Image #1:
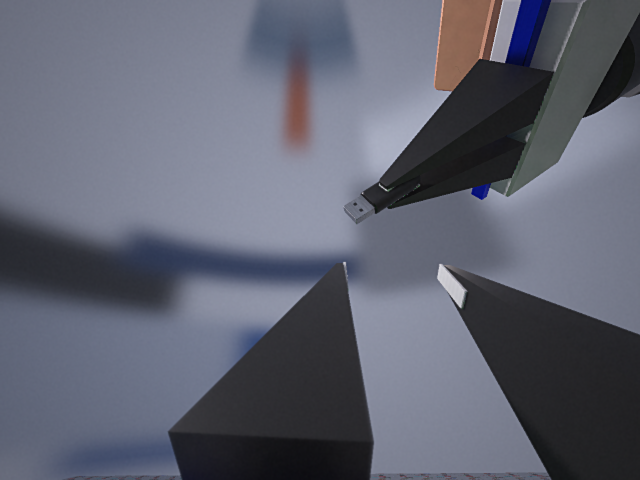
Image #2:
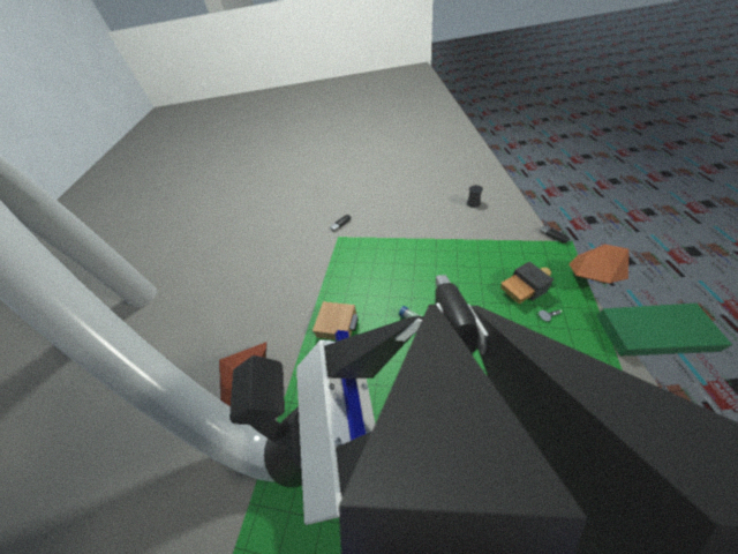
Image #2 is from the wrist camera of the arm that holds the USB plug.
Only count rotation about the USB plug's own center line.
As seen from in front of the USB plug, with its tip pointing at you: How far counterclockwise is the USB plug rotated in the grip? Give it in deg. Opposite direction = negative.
-6
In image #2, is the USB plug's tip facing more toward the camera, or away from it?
away
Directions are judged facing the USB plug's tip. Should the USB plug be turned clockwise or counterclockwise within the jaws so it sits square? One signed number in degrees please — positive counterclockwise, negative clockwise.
6
